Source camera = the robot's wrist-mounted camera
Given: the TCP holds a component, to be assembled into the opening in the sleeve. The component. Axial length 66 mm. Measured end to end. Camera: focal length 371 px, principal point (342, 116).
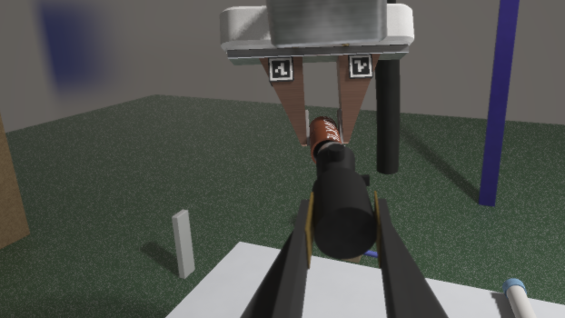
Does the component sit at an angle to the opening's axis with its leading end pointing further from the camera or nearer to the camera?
Nearer

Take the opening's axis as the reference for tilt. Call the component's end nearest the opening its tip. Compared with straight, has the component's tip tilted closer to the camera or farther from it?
Closer to the camera.

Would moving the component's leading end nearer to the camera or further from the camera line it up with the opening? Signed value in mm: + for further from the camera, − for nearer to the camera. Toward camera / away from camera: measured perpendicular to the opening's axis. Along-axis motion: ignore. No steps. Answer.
12

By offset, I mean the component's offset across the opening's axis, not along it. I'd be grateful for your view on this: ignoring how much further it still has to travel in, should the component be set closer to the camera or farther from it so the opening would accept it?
farther

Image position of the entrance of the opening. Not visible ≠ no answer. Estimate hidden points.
(327, 153)

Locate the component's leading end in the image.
(332, 155)

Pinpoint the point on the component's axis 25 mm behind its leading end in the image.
(337, 179)

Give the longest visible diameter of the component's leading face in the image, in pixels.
30

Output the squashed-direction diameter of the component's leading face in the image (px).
26

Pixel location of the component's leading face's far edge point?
(335, 168)

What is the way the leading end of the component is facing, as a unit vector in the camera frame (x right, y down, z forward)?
[-0.11, -0.38, 0.92]

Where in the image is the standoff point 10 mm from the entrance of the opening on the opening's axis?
(328, 160)

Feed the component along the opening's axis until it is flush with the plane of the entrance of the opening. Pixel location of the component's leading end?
(328, 136)

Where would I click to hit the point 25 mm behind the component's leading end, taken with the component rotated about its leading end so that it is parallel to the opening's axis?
(337, 177)

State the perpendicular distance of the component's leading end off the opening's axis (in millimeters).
12
